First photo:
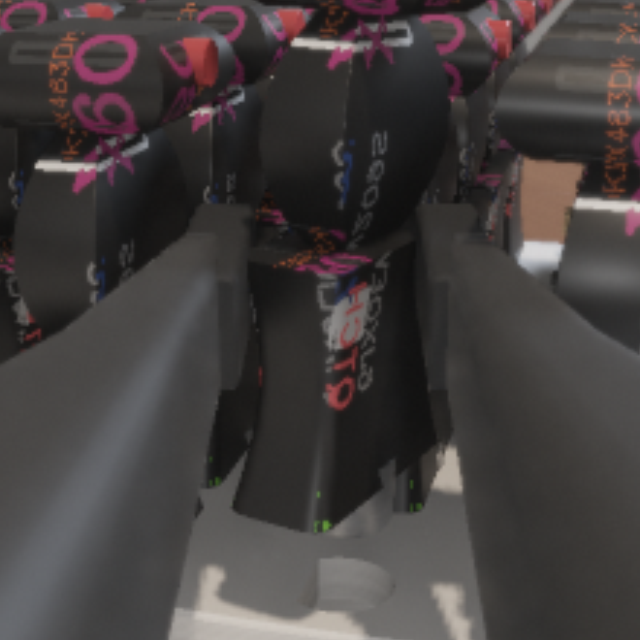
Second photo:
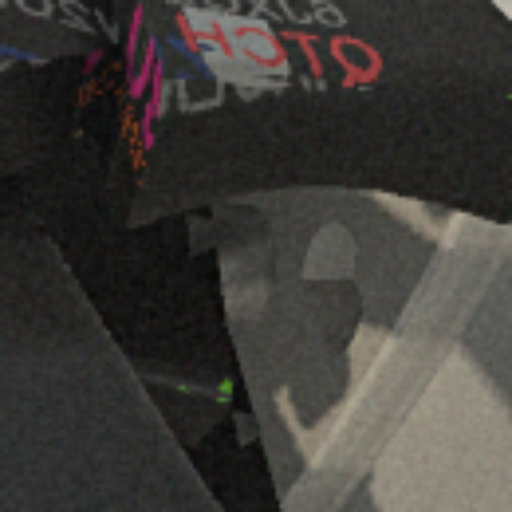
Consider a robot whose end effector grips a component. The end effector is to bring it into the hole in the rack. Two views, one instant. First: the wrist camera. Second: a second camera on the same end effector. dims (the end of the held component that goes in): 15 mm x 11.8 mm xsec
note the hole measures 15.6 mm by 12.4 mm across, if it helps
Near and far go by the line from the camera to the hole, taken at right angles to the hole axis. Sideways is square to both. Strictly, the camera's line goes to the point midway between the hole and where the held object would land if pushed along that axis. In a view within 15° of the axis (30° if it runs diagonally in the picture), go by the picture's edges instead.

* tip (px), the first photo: (338, 516)
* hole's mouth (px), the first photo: (339, 584)
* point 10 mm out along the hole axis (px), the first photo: (341, 521)
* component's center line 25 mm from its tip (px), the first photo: (348, 349)
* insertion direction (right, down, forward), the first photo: [-0.02, 0.96, 0.27]
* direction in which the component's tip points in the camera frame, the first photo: [-0.05, 0.97, 0.25]
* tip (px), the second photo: (250, 269)
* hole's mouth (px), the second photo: (330, 290)
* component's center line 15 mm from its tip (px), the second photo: (124, 263)
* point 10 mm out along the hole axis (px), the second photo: (249, 293)
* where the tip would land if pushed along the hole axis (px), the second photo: (313, 268)
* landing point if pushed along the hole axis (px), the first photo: (337, 566)
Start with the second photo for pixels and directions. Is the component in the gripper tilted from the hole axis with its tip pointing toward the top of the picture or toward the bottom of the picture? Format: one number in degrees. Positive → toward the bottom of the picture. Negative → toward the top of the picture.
2
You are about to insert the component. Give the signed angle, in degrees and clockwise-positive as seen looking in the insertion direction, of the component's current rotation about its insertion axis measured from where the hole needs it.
+14°
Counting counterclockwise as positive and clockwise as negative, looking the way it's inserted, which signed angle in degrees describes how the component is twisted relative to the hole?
-14°
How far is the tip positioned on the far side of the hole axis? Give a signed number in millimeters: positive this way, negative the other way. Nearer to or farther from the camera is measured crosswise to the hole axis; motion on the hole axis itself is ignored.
4.6
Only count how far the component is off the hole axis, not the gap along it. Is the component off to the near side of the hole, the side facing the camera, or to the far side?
far
